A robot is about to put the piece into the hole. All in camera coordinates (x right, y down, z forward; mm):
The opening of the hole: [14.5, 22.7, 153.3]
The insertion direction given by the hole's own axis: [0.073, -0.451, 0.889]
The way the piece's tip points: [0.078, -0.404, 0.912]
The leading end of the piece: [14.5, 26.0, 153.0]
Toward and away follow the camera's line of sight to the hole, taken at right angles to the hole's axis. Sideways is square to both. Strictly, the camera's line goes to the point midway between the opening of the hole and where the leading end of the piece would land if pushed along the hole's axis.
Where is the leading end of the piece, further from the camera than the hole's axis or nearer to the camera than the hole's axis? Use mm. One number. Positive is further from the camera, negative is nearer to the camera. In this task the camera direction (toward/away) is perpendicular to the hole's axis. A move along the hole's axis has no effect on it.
2.9
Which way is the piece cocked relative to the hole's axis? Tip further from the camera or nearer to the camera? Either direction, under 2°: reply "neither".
Further
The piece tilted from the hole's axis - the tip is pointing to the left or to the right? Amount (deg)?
Right, 0.1°
